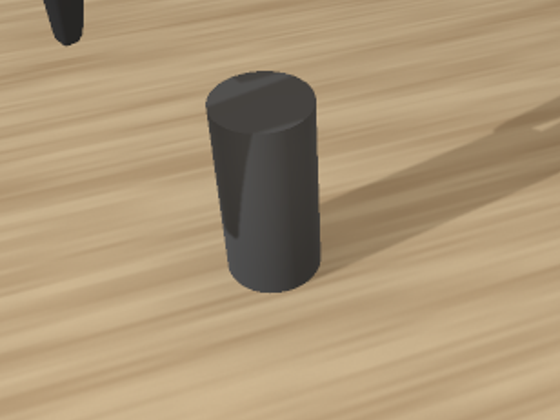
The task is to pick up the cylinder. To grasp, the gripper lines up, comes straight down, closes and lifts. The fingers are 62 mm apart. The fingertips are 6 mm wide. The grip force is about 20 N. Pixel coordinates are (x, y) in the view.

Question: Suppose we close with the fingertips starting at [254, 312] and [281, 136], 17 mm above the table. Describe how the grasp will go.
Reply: It's held firmly, and lifts cleanly.
